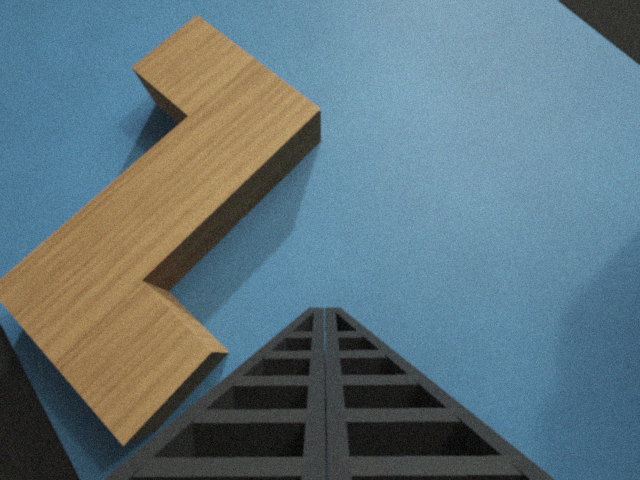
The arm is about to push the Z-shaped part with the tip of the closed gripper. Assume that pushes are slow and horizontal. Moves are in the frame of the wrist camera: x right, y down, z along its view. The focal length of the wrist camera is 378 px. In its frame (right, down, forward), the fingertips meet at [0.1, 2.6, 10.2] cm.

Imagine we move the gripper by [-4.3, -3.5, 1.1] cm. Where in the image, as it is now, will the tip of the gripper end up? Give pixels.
[181, 209]

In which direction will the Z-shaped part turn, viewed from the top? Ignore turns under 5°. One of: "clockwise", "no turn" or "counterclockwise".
no turn
